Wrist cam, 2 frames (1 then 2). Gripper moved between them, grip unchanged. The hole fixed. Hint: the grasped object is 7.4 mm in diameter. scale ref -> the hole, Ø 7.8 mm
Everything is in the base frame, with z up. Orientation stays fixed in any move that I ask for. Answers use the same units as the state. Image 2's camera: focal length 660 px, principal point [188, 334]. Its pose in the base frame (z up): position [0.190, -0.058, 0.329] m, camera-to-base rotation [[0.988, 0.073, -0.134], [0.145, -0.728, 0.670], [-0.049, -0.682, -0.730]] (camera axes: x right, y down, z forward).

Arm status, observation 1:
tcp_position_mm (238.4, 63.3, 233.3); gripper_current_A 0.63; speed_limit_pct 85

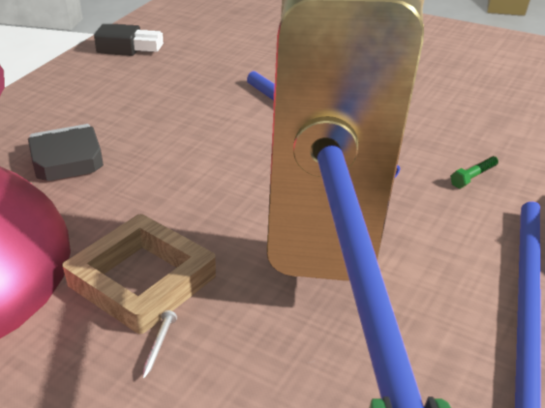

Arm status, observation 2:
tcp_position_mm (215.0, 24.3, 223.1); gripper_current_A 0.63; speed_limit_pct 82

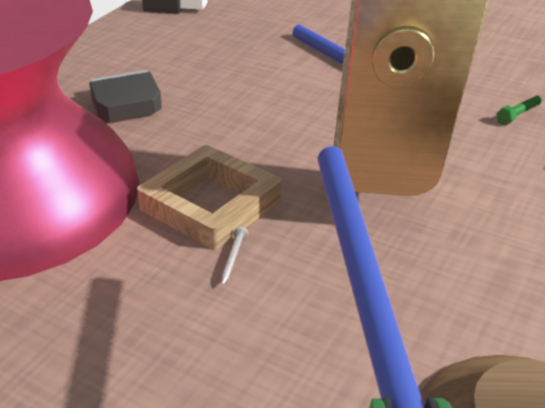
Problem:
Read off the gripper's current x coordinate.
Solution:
215.0 mm

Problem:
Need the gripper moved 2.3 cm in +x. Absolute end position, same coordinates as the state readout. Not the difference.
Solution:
(238.0, 24.3, 223.1)
